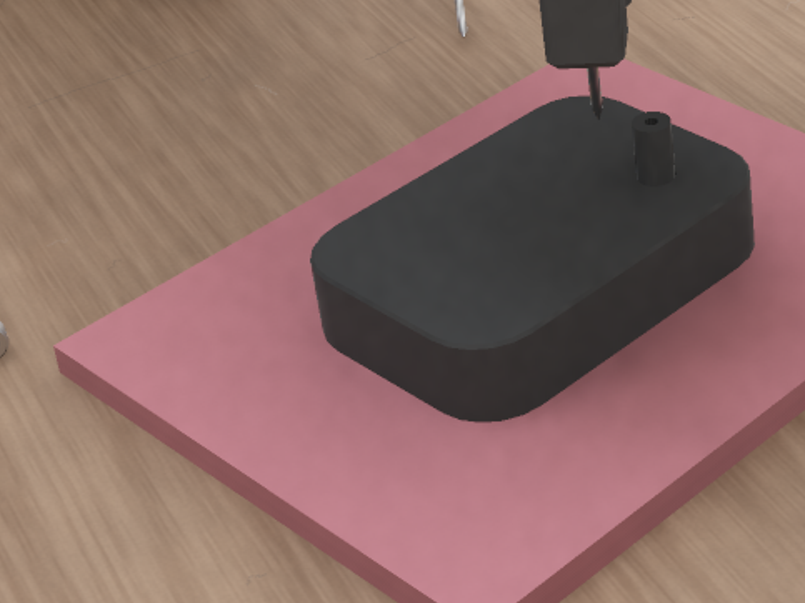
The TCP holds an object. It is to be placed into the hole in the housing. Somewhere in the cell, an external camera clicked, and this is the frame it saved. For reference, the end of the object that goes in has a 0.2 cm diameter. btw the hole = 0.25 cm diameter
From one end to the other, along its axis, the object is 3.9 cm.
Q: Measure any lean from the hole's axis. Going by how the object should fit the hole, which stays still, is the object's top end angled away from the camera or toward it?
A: The top end is angled 16 degrees toward the camera.
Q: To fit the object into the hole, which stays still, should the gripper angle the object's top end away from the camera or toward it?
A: Angle the top end 16 degrees away from the camera.
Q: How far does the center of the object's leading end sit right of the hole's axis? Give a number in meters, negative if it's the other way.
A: -0.0092
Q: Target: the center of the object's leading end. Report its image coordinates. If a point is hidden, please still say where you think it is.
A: (598, 118)
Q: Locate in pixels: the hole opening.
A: (651, 121)
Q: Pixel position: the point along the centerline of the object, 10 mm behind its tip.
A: (593, 79)
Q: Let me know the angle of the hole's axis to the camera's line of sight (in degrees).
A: 59°
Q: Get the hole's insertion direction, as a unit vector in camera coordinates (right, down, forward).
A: [0.06, 0.87, 0.49]
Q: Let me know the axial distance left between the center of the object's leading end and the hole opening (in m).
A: 0.0018 m
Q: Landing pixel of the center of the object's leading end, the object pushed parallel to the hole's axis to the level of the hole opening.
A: (599, 127)
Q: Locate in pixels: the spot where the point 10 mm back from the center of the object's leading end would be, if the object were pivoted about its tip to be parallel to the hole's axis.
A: (593, 70)
